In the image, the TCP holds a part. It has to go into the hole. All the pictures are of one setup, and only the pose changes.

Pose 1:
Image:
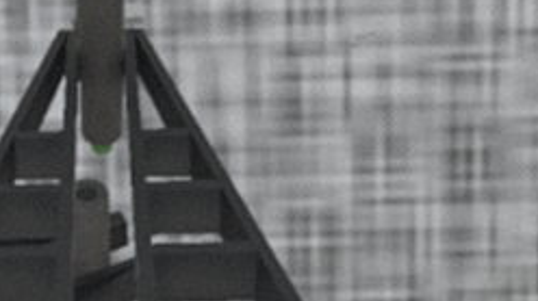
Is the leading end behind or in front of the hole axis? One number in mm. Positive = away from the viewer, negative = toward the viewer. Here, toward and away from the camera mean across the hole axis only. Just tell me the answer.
0.9
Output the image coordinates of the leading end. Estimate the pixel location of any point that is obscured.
(101, 146)
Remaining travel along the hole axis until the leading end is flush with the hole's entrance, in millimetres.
10.1 mm

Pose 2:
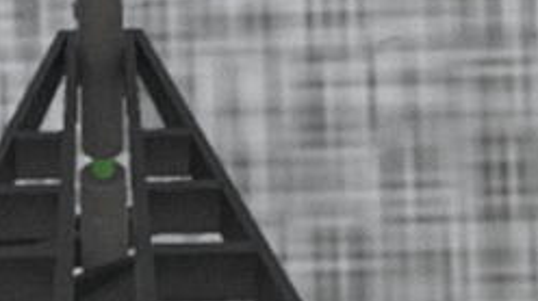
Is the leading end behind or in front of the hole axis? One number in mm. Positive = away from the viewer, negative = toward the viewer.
0.0
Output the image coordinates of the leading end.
(103, 171)
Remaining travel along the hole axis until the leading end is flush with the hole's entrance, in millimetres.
0.2 mm

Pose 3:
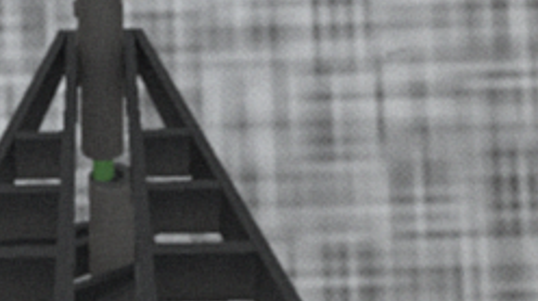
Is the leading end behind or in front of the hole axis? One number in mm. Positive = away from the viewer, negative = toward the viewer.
0.0
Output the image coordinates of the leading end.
(103, 174)
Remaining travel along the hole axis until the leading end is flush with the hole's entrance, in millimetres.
0.1 mm

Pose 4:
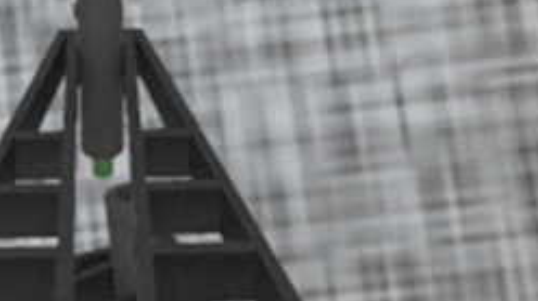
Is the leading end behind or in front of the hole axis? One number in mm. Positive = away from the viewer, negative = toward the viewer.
0.4
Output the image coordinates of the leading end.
(103, 171)
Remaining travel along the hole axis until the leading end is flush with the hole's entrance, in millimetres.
4.6 mm

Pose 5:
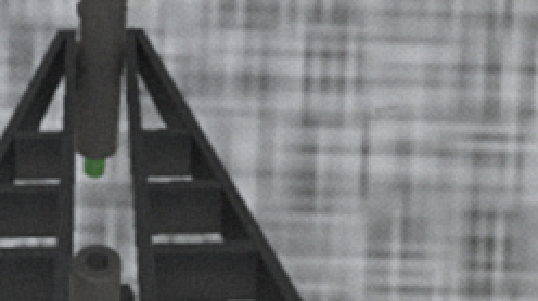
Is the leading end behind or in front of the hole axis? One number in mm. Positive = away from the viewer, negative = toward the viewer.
8.7
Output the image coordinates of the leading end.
(94, 171)
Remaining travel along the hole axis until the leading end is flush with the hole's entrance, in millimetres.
10.8 mm

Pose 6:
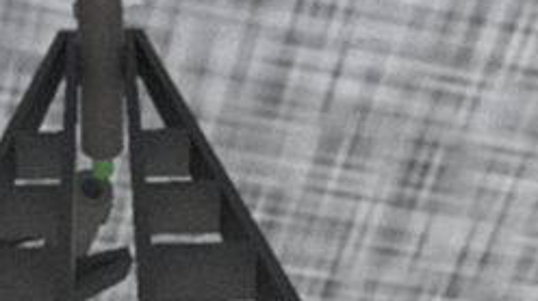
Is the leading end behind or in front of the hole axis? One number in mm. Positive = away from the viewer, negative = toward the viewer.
1.6
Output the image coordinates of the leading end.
(103, 171)
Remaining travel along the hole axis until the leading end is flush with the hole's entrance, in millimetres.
3.2 mm

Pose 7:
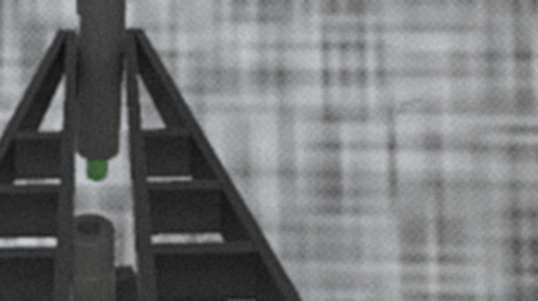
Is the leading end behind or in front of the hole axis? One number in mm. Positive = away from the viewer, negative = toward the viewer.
7.8
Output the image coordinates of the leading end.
(96, 175)
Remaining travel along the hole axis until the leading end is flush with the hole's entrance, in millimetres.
4.2 mm

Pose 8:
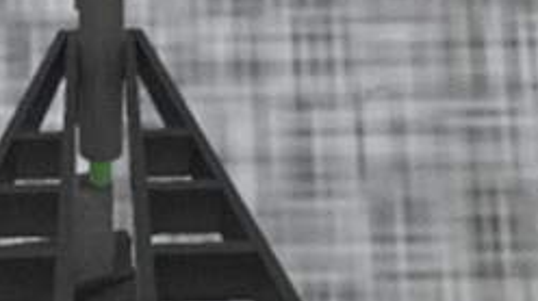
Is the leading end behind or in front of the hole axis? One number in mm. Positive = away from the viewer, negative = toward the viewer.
-3.5
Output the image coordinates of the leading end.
(100, 180)
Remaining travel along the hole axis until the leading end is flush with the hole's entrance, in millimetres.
2.5 mm
